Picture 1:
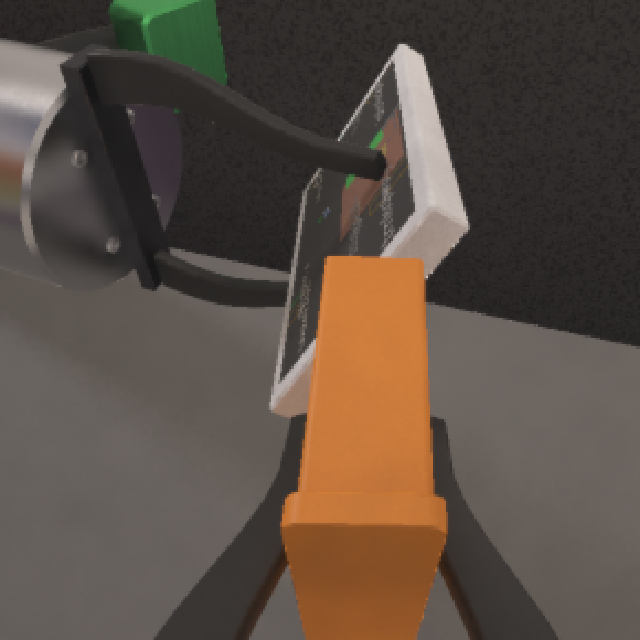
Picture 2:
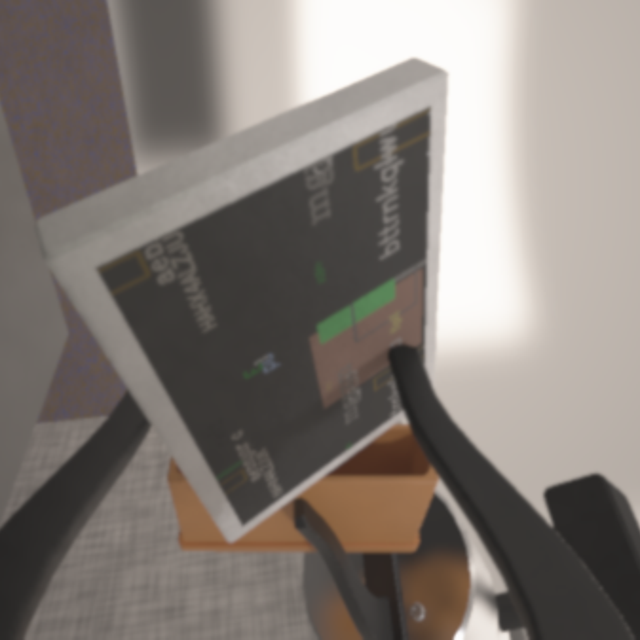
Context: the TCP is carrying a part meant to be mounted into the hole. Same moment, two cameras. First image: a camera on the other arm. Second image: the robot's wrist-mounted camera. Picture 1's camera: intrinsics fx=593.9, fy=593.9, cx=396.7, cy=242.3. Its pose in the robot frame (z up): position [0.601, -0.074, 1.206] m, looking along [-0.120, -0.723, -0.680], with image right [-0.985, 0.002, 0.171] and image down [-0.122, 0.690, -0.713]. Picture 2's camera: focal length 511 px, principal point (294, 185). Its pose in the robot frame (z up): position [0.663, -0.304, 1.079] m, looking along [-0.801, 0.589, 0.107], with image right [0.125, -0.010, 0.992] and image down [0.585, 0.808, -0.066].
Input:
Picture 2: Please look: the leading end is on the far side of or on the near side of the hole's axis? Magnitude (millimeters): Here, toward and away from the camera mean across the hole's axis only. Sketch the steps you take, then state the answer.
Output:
Picture 2: leading end at (331, 449), hole at (302, 451)
Picture 1: leading end at (358, 330), hole at (370, 377)
Let g be the gap along the axis, d the offset away from picture 2's camera, and s the offset to the right in picture 2
s ≈ 8.2 mm
In picture 2 it looks 1.1 mm out along the axis: 0.45 g + 0.89 d - 0.05 s = 1.1
In picture 1 it looks 10.2 mm out along the axis: 0.84 g + 0.07 d + 0.54 s = 10.2
Solving: g = 7.0 mm, d = -1.9 mm
Answer: near side, 1.9 mm
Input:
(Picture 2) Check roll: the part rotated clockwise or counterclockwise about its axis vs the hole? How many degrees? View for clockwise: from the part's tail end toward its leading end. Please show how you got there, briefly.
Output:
Across its leading end, its midline runs from (224, 526) to (423, 383)
Matched to the hole, that would run from (213, 458) to (453, 440)
So it's rolled about 31° counterclockwise
Answer: counterclockwise, 31 deg
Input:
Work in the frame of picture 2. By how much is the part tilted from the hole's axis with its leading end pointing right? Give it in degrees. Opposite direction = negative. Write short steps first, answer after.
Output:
Leading end at (331, 449)
50 mm back along its center line: (309, 348)
If it were straight, that would be at (345, 339)
The difference has a component of 35.1 px left
At about 4.42 px/mm, that's 35.1 / 4.42 = 7.9 mm
Its tail end leans asin(7.9 / 50) = 9° that way, so its leading end points right
Answer: 9
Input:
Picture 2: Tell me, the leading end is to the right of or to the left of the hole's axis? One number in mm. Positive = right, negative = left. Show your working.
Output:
Leading end at (331, 449), hole at (302, 451)
Gap along the axis ≈ 7.0 mm
Pushed straight in, it lands at (329, 461)
Its miss has a component of 27.8 px right
Scale that way ≈ 3.39 px/mm
Offset = 27.8 / 3.39 = 8.2 mm
Answer: 8.2
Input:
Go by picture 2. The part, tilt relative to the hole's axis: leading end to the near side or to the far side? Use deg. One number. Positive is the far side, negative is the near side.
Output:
4
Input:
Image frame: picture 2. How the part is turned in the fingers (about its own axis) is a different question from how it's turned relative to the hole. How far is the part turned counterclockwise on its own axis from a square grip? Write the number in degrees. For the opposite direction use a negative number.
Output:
31
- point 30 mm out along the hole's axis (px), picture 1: (374, 277)
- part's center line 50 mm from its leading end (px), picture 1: (359, 211)
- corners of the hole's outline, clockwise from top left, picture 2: (181, 427), (422, 428), (432, 476), (172, 475)
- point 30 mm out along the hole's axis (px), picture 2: (306, 394)
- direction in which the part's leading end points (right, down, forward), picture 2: [0.14, 0.77, 0.62]
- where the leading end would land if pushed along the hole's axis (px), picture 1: (357, 356)
